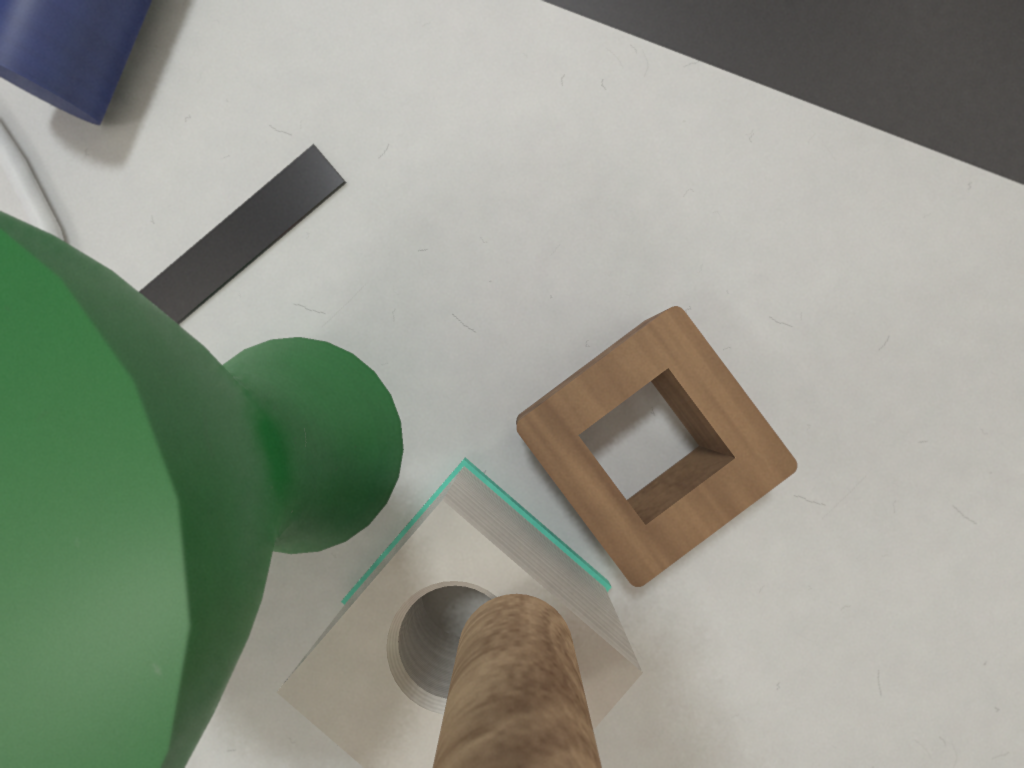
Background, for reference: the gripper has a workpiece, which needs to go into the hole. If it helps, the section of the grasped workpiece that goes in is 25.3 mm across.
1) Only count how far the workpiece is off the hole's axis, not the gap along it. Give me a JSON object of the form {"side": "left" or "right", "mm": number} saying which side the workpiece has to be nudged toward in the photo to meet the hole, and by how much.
{"side": "left", "mm": 13.6}

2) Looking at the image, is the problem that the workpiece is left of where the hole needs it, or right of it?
It's right of it.
